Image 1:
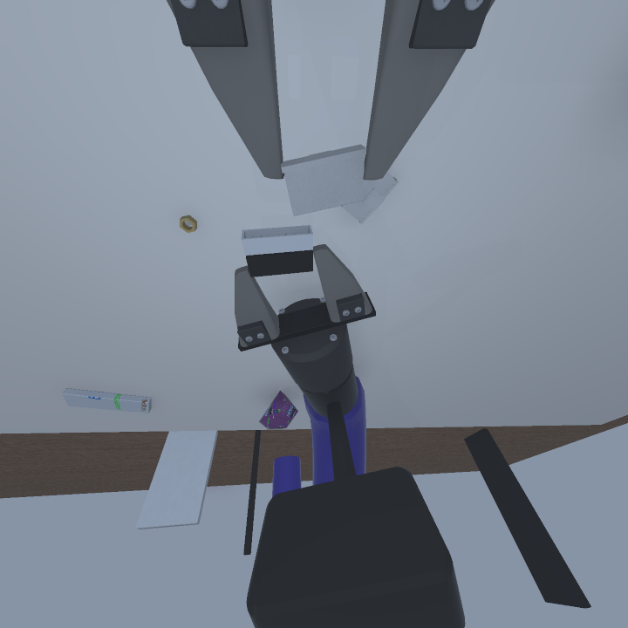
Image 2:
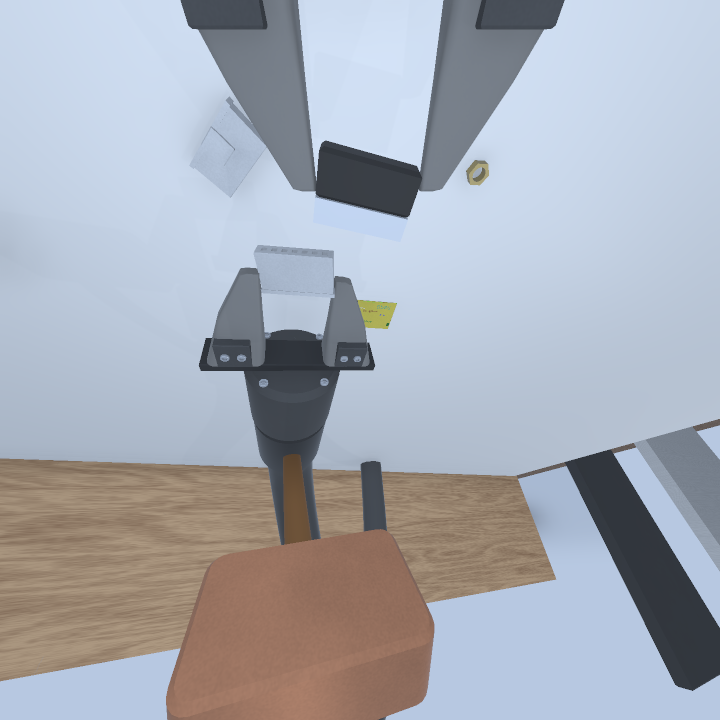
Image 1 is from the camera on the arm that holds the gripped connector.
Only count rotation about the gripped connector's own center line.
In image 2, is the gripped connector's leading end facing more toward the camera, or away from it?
toward
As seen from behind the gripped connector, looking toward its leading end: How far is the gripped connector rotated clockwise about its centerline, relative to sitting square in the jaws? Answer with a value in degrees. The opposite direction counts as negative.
-11
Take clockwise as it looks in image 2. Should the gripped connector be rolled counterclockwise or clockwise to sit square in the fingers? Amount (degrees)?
counterclockwise, 11°
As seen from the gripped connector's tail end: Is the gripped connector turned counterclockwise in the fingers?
yes
